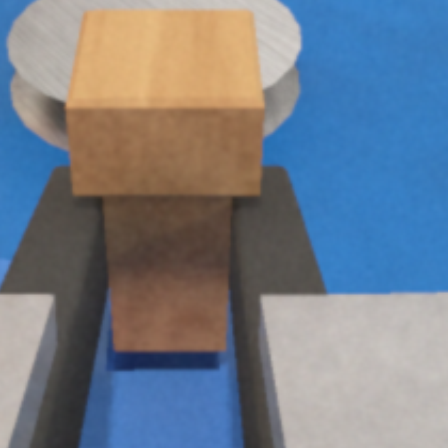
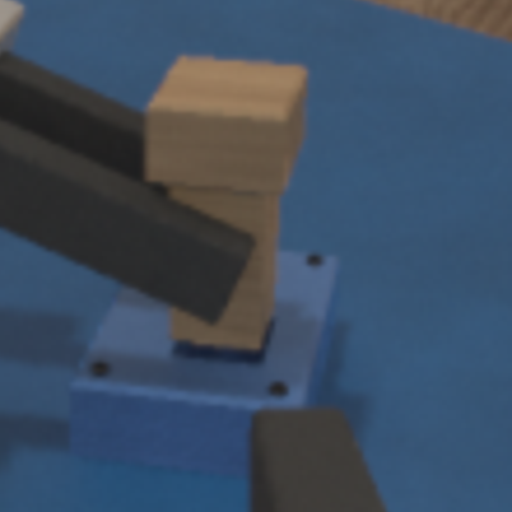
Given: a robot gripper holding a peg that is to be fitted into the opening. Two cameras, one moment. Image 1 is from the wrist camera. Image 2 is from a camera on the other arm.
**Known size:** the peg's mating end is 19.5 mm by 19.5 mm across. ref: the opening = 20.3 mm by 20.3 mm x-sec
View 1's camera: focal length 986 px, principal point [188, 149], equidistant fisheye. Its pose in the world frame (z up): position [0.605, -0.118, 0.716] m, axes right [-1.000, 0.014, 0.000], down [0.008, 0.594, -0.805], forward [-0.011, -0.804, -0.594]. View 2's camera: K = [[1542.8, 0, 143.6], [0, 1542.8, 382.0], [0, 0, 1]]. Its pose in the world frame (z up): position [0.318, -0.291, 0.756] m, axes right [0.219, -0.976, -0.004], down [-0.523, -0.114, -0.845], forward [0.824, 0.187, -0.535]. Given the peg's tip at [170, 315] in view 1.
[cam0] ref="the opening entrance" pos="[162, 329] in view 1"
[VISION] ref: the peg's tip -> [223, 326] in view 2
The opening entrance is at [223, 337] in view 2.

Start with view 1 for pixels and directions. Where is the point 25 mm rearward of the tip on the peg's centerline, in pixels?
[169, 210]
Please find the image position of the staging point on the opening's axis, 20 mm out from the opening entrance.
[160, 249]
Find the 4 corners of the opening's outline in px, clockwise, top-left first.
[110, 291], [215, 290], [219, 369], [105, 370]
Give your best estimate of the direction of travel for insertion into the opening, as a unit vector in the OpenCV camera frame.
[0.00, 0.80, 0.59]
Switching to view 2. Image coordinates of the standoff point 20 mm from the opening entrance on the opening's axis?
[226, 256]
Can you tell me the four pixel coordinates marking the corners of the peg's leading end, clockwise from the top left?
[192, 302], [268, 311], [254, 350], [176, 341]
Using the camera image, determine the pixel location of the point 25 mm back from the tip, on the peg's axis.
[225, 223]
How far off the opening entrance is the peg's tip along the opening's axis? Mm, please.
3.7 mm
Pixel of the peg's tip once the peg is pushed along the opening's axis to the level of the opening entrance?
[222, 340]
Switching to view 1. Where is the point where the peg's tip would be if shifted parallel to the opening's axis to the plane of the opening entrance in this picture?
[171, 329]
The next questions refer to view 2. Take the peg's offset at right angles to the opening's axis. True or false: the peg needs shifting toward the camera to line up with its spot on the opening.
False
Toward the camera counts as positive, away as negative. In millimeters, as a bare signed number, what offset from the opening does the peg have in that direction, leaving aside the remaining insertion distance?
1.5
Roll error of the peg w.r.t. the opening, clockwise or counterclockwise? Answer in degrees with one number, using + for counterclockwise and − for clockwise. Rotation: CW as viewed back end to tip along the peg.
-0.8
